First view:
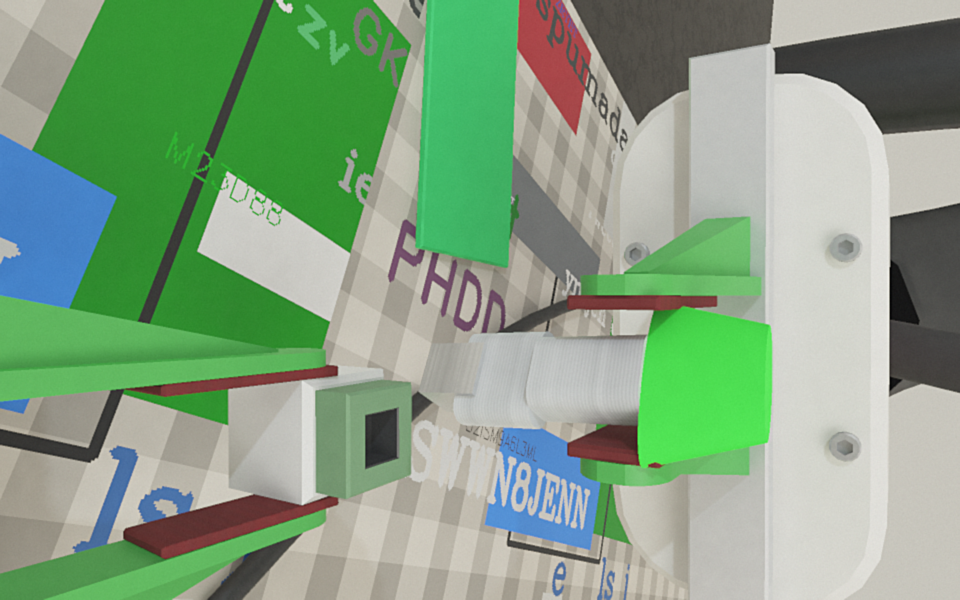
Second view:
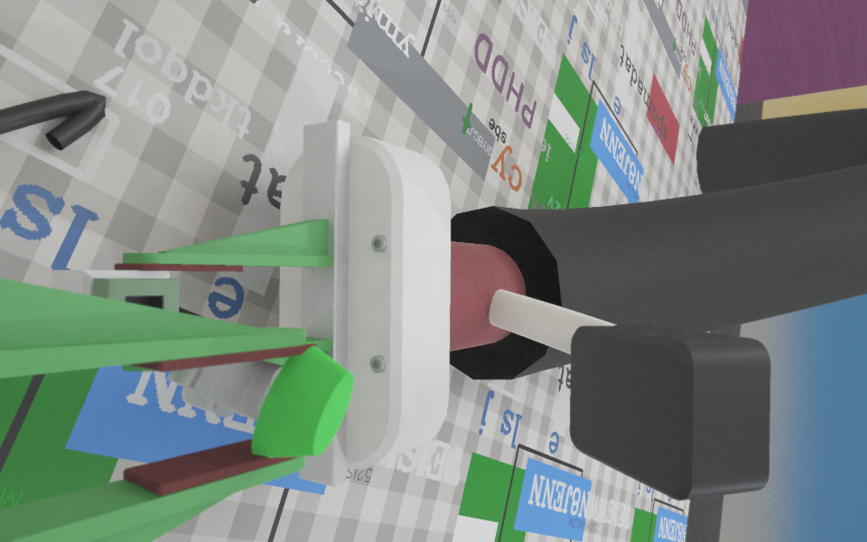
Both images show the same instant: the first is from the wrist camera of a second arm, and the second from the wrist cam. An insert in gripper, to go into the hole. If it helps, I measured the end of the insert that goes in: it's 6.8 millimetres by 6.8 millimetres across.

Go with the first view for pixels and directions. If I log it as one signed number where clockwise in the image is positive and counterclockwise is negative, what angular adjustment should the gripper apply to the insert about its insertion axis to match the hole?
-30°
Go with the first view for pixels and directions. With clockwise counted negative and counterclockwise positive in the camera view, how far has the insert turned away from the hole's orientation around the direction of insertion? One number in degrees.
-30°
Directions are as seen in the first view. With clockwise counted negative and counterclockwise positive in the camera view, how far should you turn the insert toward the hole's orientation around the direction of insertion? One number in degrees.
+30°
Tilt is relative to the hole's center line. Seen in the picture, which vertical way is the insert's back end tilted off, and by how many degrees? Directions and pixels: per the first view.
Up, 3°
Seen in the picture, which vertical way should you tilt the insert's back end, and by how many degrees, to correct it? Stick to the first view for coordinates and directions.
Down, 3°
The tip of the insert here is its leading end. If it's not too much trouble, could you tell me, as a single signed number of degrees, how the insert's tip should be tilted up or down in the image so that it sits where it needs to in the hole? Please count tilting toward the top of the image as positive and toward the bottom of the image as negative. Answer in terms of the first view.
+3°
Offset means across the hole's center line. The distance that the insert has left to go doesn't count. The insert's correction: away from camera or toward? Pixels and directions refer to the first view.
Away from the camera.
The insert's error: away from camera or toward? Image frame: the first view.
Toward the camera.
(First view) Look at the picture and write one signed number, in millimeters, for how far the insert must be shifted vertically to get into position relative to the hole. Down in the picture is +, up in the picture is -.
+8.9 mm
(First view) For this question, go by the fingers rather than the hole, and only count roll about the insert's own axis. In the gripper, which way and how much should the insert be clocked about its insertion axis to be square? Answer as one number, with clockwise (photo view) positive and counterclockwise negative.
-30°
